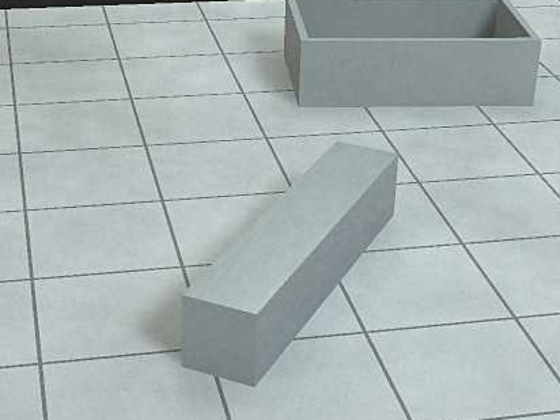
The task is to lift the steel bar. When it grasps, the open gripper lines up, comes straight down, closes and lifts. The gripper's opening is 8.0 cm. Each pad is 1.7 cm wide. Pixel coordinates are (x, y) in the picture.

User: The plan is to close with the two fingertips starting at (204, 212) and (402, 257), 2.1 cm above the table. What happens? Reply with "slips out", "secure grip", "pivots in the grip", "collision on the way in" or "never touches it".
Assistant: secure grip
